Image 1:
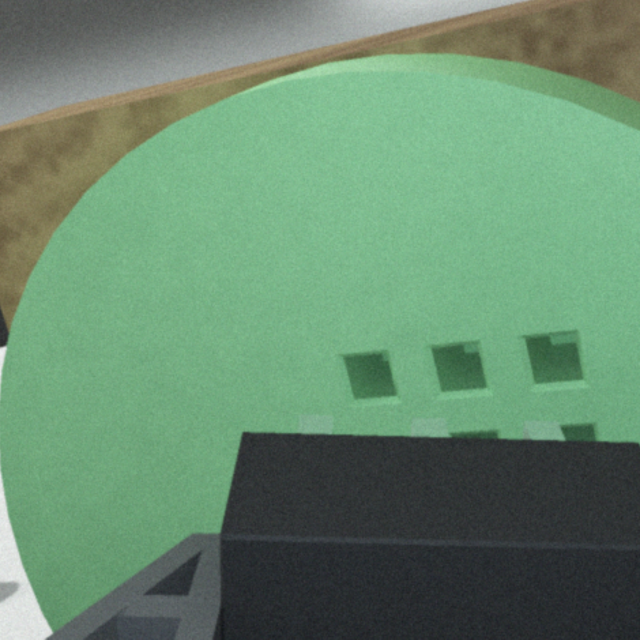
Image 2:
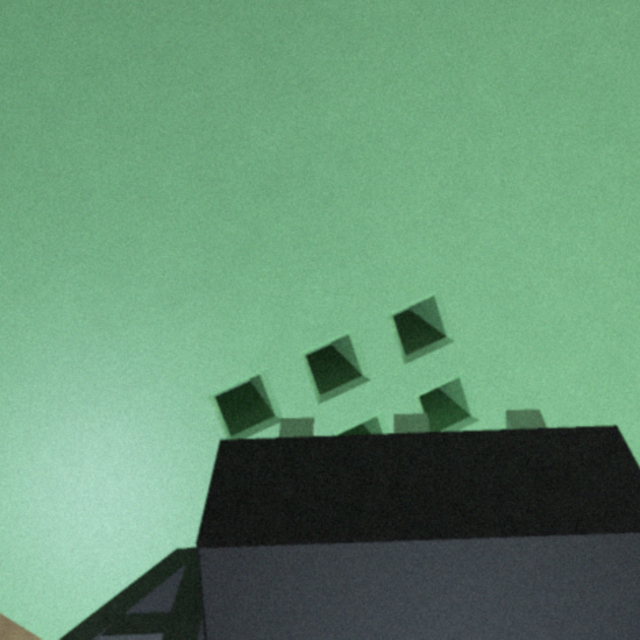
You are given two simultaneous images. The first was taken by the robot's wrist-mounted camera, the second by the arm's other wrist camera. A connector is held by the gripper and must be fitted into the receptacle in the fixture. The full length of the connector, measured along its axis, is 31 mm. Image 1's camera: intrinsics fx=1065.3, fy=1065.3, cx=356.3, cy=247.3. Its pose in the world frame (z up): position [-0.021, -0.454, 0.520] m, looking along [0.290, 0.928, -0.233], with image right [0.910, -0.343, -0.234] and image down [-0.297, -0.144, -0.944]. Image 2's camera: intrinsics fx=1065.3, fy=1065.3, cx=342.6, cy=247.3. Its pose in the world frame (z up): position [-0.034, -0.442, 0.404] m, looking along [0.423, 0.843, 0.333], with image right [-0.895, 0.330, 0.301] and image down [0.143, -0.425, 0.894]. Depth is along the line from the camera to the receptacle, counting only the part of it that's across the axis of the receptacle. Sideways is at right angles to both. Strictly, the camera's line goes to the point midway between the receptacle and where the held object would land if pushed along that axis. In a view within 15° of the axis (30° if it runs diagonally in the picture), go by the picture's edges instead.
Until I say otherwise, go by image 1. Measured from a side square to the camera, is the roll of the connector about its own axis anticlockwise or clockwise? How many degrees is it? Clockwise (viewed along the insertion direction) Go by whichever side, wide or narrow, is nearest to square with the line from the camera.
clockwise, 9 degrees

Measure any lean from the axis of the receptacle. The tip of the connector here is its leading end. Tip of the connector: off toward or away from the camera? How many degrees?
Away, 9°

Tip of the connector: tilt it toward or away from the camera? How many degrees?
Toward, 9°

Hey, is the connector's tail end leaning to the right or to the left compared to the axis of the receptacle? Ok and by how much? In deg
right, 17 degrees

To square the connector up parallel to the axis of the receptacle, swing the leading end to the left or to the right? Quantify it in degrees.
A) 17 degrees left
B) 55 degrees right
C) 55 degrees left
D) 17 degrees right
D

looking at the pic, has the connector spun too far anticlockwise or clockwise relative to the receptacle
clockwise

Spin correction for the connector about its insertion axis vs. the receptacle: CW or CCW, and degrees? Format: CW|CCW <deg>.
CCW 16

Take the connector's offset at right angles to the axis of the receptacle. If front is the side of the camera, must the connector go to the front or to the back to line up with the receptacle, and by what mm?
To the back, 0.7 mm.

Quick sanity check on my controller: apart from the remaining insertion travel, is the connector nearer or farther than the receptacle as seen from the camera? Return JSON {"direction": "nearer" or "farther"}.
{"direction": "nearer"}

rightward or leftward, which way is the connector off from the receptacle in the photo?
leftward

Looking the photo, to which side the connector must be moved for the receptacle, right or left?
Right

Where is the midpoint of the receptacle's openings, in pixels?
[467, 414]

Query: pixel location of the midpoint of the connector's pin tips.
[425, 483]

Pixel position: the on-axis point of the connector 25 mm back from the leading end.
[443, 629]

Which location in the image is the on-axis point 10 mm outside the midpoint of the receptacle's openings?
[447, 452]

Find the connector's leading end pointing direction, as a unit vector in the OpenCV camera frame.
[0.00, -0.29, 0.96]

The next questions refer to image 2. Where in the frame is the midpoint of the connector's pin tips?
[411, 478]

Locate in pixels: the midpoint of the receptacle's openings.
[350, 407]

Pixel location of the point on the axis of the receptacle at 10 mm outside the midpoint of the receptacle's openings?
[379, 439]

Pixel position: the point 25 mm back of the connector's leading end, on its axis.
[429, 624]

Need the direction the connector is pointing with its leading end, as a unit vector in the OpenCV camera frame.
[0.00, -0.29, 0.96]

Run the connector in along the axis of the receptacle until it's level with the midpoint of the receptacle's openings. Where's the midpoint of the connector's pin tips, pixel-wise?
[353, 414]

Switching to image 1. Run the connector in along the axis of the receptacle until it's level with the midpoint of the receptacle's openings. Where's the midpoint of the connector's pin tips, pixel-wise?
[465, 407]

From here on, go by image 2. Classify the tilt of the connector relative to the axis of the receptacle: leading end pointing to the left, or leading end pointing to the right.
right

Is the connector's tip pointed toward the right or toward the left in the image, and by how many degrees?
Toward the right, 19°
